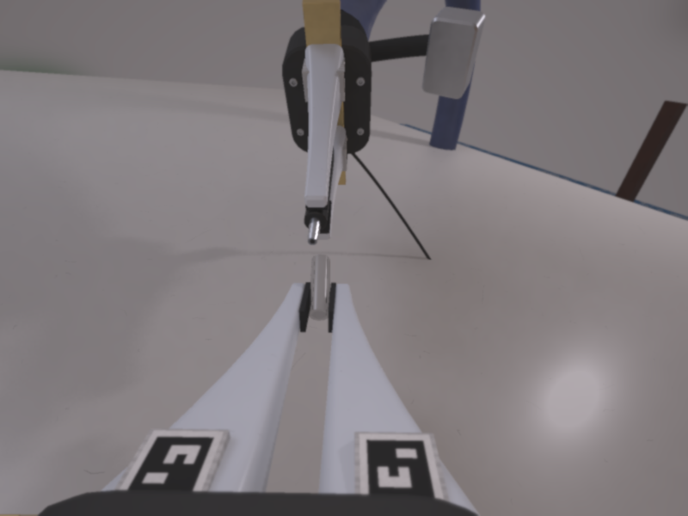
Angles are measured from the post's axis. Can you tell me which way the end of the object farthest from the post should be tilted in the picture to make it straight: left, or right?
Left

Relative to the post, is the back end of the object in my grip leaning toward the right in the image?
Yes

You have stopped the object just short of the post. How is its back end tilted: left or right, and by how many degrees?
Right, 4°

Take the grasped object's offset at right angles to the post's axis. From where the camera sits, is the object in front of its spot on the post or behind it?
behind

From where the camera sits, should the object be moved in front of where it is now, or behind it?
in front

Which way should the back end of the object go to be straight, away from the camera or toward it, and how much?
Toward the camera, 7 degrees.

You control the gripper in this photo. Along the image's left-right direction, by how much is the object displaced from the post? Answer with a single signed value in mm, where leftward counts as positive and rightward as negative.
-5 mm

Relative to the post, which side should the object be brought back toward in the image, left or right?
Left

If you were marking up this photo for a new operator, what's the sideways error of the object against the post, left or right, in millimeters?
Right, 5 mm
